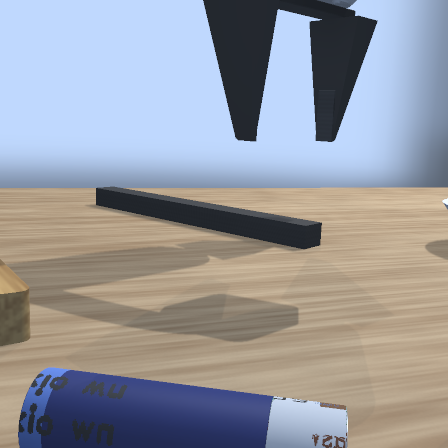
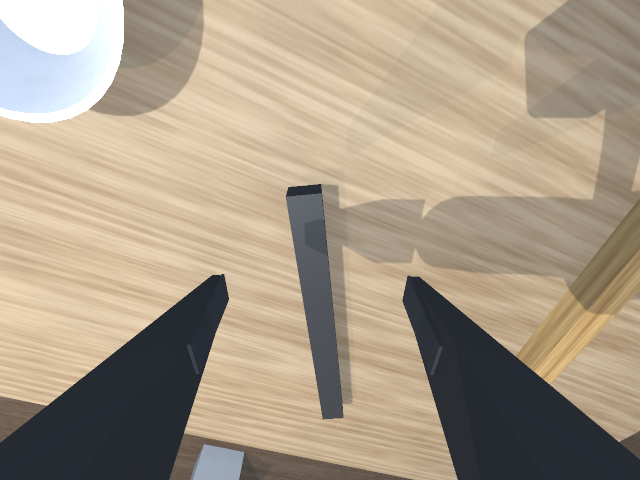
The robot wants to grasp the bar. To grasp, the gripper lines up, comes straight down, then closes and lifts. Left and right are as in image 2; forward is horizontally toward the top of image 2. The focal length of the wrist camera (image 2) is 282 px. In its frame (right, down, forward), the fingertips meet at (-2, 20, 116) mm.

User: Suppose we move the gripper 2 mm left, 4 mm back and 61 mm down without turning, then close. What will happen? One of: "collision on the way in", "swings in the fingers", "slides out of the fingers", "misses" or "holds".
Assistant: holds

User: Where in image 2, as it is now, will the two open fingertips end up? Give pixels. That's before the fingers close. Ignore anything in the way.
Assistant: (252, 227) and (372, 228)

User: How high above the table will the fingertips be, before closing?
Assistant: 6 mm

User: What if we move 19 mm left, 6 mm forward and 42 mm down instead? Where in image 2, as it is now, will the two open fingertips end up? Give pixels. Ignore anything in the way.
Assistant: (212, 227) and (350, 228)

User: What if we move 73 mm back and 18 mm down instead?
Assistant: (255, 362) and (378, 363)

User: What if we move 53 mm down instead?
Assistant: (252, 227) and (380, 228)

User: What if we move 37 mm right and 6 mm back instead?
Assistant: (316, 297) and (488, 298)

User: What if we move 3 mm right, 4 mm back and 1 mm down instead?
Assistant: (237, 293) and (410, 295)

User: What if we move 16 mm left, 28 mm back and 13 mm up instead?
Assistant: (192, 360) and (366, 360)

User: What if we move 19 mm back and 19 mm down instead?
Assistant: (243, 293) and (389, 294)

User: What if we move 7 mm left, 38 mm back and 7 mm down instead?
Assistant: (228, 336) and (374, 337)
